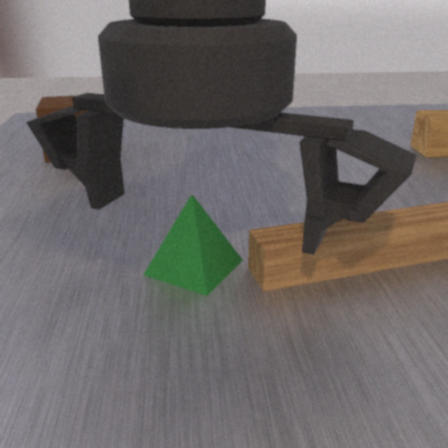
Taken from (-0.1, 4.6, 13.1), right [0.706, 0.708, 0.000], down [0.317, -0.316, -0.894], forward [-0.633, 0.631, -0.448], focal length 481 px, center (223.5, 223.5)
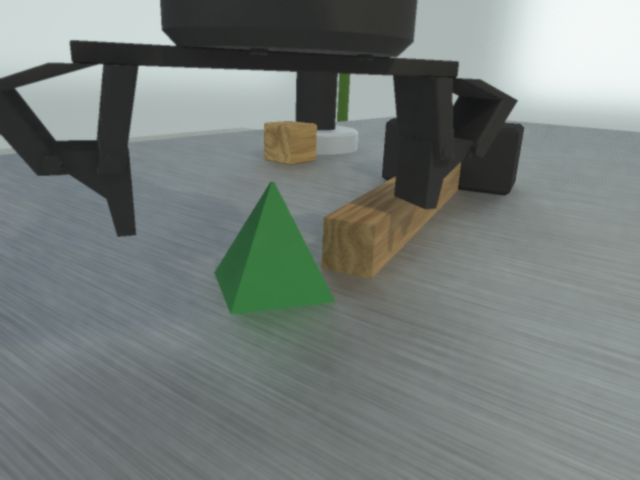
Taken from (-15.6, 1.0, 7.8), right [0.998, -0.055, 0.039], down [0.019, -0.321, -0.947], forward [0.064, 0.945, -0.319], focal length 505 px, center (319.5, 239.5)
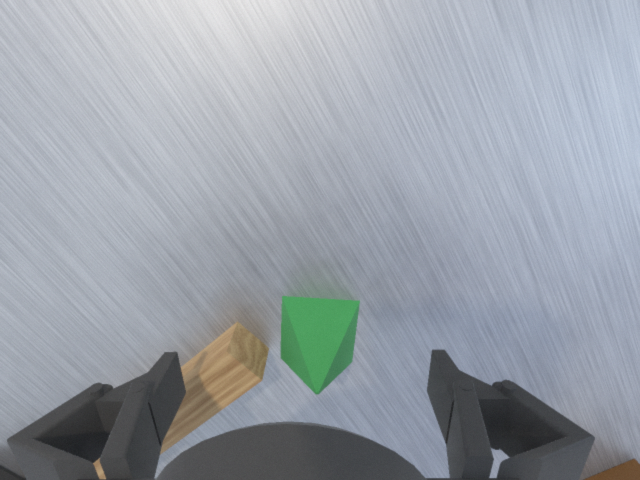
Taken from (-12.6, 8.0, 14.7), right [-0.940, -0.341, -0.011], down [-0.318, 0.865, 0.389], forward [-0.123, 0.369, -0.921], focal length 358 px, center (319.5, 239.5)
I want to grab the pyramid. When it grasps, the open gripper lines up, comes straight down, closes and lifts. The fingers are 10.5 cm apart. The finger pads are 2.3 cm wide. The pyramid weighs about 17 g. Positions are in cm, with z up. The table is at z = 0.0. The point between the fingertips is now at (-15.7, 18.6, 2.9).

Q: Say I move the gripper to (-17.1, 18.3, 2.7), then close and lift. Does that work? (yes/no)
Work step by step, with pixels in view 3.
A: Open fingertips: (218, 374) and (461, 372)
Their height above the table: 2.7 cm
Way in: clear.
The fingers overlap it by 1.4 cm from their tips.
Width at the pads: 1.3 cm
Once gripped, the pads press on it about 25° from head-on.
Weight: about 17 g
Center of mass: (318, 344), 0.0 cm horizontally from the middle of where it's gripped
The pads can hold that.
Answer: yes

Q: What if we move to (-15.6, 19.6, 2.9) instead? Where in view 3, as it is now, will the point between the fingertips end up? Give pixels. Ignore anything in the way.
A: (296, 388)

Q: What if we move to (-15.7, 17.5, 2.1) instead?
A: (314, 339)

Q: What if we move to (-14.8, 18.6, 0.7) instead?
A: (290, 334)

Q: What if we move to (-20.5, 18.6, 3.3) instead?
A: (410, 410)

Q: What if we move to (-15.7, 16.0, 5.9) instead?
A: (327, 381)
